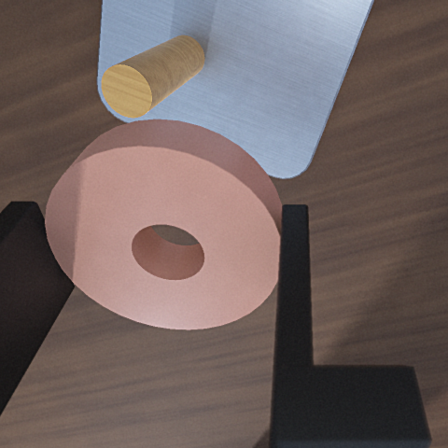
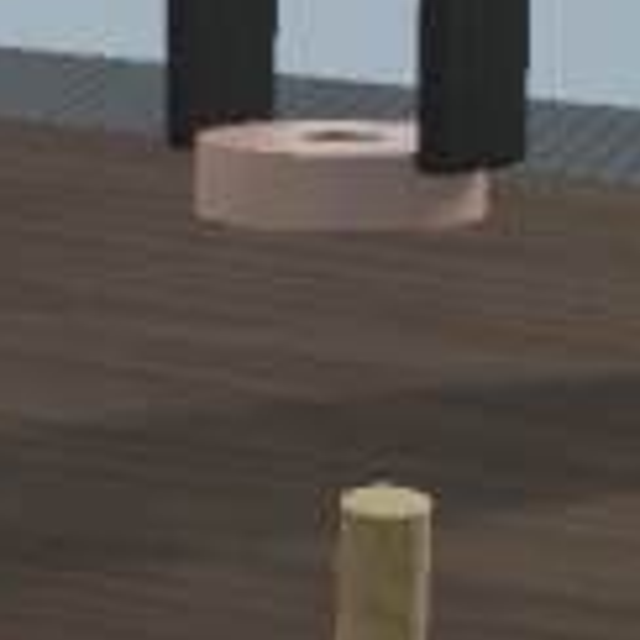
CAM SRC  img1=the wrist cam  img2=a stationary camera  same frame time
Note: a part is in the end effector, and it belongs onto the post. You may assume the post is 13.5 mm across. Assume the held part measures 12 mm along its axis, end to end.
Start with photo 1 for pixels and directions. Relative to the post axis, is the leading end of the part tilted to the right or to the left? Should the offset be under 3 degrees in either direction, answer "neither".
Left
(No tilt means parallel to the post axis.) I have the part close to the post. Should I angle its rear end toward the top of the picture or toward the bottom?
Top
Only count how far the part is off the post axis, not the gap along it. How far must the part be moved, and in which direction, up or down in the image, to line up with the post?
17.0 mm up
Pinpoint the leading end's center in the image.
(180, 219)
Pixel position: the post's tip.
(126, 92)
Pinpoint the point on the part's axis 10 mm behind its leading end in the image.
(170, 248)
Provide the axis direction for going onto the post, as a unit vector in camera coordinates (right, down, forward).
[0.07, -0.58, 0.81]
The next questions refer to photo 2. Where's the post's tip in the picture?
(386, 501)
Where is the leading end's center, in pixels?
(340, 212)
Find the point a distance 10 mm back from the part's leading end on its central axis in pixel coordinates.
(340, 148)
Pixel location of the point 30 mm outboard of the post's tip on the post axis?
(393, 308)
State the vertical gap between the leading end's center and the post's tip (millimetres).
36.8 mm
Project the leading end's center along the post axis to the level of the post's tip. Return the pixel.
(332, 439)
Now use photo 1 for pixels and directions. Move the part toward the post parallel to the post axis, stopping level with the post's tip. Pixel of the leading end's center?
(221, 156)
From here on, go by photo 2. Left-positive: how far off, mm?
8.6 mm
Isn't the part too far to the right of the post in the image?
No
